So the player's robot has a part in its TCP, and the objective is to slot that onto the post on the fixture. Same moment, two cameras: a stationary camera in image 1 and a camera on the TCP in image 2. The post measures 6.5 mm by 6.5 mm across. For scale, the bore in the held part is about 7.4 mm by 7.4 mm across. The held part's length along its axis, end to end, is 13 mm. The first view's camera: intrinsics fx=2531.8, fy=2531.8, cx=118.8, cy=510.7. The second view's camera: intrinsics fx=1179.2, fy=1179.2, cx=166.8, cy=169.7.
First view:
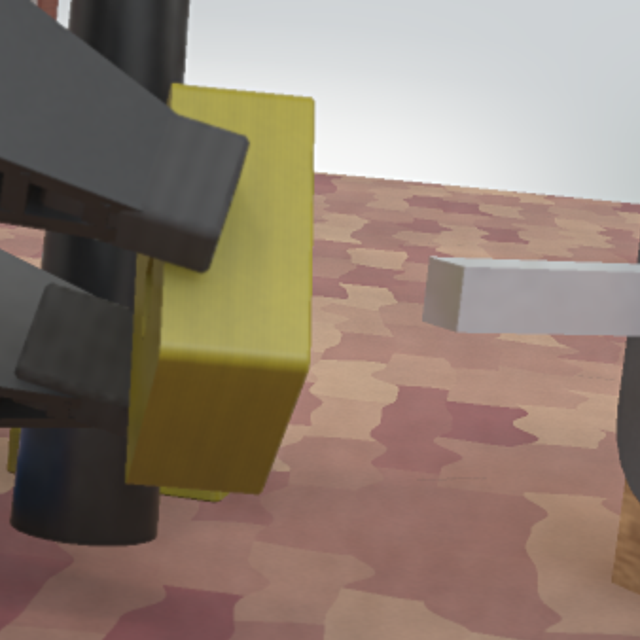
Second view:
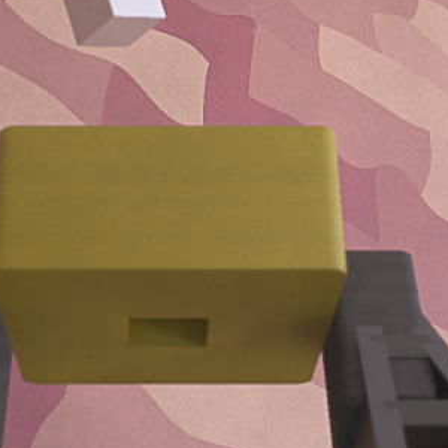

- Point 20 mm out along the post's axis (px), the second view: (181, 221)
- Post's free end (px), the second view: (121, 31)
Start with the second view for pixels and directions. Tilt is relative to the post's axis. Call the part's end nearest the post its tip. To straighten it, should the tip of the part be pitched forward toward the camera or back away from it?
The tip should be pitched forward toward the camera.
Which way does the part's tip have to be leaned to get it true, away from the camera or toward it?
Toward
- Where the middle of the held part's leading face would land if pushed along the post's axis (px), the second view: (115, 37)
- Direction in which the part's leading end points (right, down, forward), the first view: [0.99, 0.09, 0.08]
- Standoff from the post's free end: 17.5 mm
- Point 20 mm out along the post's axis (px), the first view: (265, 289)
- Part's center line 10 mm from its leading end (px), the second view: (167, 298)
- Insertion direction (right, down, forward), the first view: [0.90, -0.01, 0.43]
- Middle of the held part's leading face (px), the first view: (287, 301)
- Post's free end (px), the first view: (442, 294)
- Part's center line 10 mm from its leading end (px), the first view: (183, 292)
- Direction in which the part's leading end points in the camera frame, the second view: [0.00, -0.88, 0.48]
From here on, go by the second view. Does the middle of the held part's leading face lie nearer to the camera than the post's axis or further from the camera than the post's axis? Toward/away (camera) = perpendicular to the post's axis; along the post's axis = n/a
Further
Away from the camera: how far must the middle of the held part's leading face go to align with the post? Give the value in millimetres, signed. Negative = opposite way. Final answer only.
-0.9
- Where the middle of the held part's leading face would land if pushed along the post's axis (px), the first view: (441, 305)
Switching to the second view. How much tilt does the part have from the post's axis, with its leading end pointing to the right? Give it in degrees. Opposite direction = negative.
15
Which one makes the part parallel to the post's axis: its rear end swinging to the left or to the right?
Right
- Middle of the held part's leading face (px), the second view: (167, 200)
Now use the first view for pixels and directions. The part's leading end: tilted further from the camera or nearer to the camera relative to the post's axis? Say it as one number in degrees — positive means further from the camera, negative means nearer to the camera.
-22
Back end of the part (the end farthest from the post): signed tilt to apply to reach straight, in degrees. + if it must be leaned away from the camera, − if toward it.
-22°
